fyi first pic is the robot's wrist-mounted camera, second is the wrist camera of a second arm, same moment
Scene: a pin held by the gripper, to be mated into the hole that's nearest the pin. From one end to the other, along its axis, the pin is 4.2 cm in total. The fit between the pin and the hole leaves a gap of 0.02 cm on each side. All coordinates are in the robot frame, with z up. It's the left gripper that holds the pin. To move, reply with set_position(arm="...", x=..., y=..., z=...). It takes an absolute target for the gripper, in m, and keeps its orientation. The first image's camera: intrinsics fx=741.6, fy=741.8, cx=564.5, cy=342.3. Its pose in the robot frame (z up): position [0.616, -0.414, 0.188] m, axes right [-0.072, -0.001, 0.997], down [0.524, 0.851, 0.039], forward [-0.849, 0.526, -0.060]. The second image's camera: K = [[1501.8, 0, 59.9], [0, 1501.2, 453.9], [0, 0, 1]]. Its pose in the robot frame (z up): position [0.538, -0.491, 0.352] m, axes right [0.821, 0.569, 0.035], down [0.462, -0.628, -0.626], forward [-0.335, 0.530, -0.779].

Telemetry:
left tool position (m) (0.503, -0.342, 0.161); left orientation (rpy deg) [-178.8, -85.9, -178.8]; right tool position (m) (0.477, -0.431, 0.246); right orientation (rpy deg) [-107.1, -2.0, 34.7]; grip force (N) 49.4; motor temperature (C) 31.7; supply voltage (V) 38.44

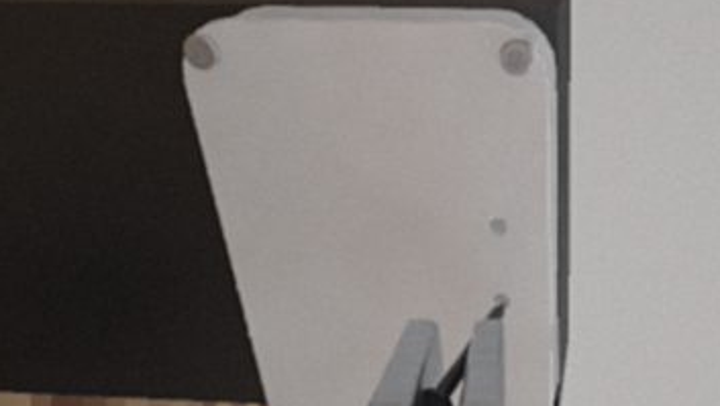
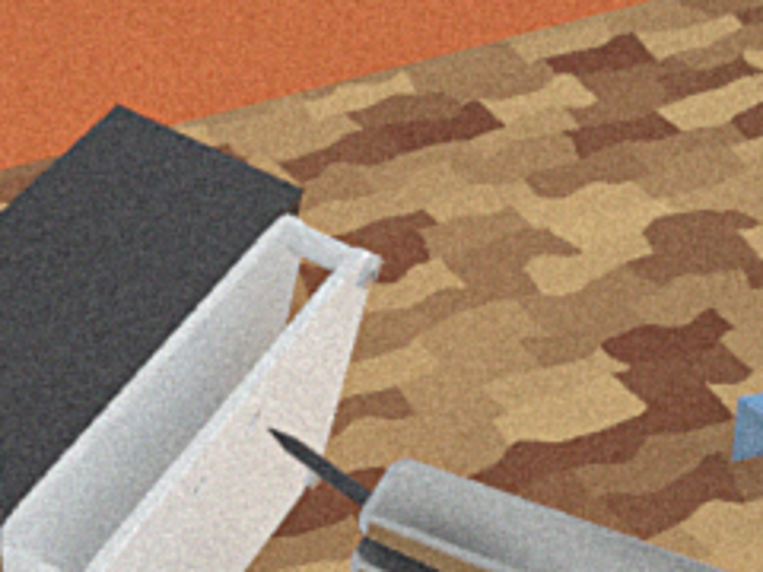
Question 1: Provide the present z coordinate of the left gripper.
0.161
